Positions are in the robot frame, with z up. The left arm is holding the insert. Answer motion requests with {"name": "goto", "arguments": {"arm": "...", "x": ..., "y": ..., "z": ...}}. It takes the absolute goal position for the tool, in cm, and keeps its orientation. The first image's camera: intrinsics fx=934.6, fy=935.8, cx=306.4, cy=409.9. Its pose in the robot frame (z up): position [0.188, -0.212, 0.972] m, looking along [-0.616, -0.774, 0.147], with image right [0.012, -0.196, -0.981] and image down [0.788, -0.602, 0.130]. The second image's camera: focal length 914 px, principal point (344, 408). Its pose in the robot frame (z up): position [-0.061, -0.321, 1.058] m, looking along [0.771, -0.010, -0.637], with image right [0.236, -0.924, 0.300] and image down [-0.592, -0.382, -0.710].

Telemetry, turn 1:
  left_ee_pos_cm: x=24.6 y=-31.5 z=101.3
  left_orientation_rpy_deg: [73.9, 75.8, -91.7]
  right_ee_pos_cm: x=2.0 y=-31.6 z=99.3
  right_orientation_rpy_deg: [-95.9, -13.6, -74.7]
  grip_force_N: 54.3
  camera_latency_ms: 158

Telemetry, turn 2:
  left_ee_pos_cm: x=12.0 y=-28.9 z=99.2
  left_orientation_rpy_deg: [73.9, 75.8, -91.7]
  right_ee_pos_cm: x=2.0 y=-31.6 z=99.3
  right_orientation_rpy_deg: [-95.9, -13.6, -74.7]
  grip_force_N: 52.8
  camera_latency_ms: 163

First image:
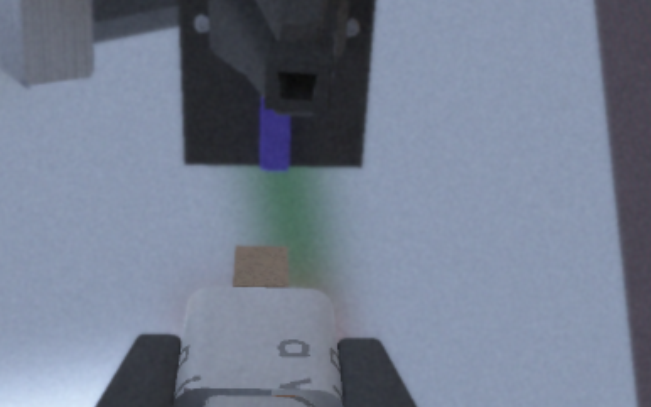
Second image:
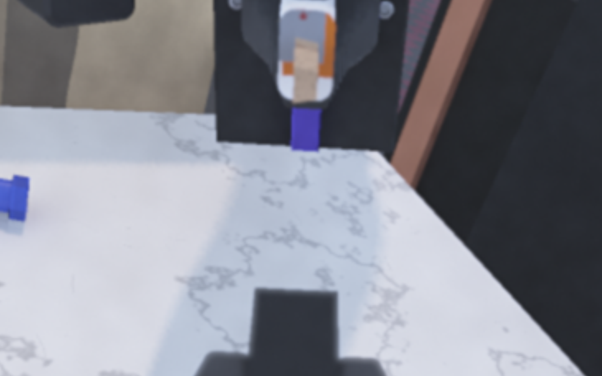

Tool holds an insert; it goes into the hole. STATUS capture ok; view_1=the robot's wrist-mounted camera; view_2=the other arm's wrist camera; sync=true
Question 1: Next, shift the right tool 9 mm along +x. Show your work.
Now at x=2.0 y=-31.6 z=99.3
Move by x=0.9 y=0.0 z=0.0
x: 2.0 + 0.9 = 2.9
y: -31.6 + 0.0 = -31.6
z: 99.3 + 0.0 = 99.3
Answer: {"name": "goto", "arguments": {"arm": "right", "x": 2.9, "y": -31.6, "z": 99.3}}

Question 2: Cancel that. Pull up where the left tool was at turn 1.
x=24.6 y=-31.5 z=101.3
